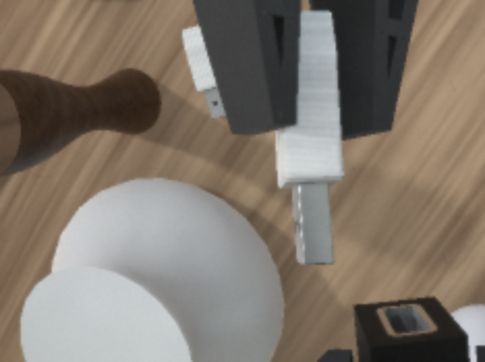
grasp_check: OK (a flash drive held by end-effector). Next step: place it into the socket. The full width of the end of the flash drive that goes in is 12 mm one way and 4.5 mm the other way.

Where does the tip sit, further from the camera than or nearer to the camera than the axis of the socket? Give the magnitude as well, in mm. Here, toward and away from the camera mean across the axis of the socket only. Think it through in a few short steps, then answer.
Tip at [315, 263], socket at [405, 319]
Gap along the axis ≈ 8.2 mm
Pushed straight in, it lands at [320, 314]
Its miss has a component of 11.3 px further from the camera
Scale that way ≈ 1.98 px/mm
Offset = 11.3 / 1.98 = 5.7 mm
Final answer: Further, 5.7 mm
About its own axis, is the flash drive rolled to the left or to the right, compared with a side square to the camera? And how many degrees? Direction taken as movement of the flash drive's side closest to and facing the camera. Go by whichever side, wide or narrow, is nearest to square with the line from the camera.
Right, 6 deg
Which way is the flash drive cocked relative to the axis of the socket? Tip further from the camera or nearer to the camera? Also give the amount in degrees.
Nearer, 10 deg
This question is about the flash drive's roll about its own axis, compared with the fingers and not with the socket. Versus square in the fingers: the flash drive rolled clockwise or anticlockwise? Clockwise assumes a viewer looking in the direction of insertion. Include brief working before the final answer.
Across its tip, its midline runs from [300, 263] to [329, 262]
Square in the fingers, that would run from [302, 264] to [327, 262]
So it's rolled about 30° clockwise
Final answer: Clockwise
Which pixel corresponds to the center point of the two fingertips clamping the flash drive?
[312, 133]
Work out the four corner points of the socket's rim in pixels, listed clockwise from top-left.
[382, 309], [414, 306], [431, 330], [395, 334]
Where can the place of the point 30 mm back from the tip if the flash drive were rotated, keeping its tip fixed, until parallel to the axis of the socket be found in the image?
[300, 64]
